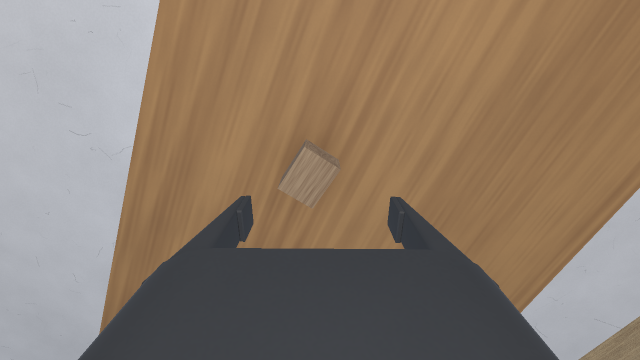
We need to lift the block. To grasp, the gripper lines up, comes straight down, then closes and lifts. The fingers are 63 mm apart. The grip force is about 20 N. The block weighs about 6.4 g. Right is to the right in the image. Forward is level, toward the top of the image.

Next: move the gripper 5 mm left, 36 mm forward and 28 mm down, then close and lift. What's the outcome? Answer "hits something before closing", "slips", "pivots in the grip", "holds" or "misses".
misses

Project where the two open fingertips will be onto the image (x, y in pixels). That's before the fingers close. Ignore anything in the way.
(249, 121) and (372, 122)

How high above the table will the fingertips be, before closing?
11 mm

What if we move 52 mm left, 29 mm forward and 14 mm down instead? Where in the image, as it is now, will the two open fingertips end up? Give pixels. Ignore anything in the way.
(145, 141) and (278, 142)

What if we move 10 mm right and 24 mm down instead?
(282, 188) and (397, 189)

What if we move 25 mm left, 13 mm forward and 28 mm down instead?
(216, 164) and (332, 165)

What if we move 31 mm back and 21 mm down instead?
(266, 239) and (375, 240)

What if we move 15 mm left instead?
(220, 209) and (355, 210)

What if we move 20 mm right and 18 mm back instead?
(297, 242) and (426, 242)
